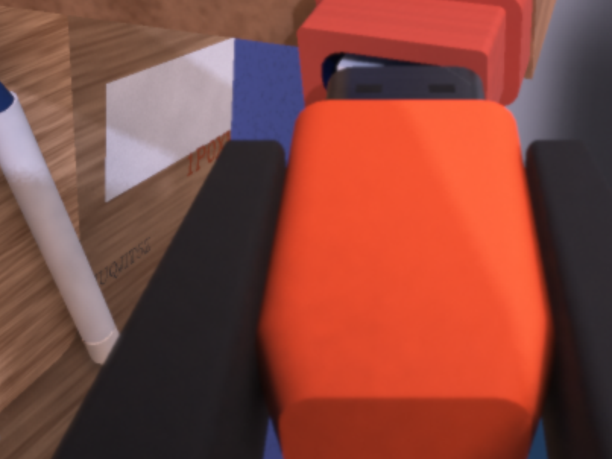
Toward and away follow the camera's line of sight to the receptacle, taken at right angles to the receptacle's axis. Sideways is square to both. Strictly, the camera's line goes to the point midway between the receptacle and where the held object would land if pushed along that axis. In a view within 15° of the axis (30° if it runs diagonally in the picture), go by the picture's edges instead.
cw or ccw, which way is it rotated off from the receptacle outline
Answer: cw
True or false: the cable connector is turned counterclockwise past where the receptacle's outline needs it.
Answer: False
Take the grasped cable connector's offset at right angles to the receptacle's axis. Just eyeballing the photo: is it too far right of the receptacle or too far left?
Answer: It's too far right.
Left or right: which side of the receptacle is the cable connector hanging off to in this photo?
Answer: right
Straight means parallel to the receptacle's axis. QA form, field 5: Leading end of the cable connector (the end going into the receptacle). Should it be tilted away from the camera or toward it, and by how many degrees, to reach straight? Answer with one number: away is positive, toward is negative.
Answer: -7°
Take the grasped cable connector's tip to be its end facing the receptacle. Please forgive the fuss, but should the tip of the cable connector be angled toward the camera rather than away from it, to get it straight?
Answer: Yes
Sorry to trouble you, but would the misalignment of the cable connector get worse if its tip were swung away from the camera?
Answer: Yes
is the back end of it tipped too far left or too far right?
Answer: right
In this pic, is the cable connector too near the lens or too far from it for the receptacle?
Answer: Too near
